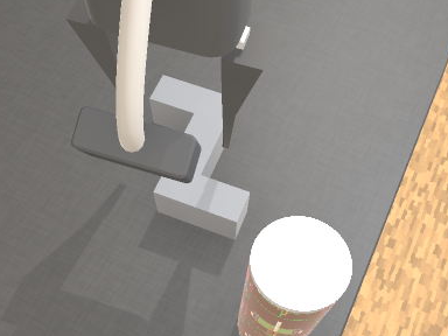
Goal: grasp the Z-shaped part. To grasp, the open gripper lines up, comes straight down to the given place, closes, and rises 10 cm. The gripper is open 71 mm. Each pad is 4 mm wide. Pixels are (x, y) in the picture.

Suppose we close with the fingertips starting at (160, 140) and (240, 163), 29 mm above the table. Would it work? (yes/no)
yes
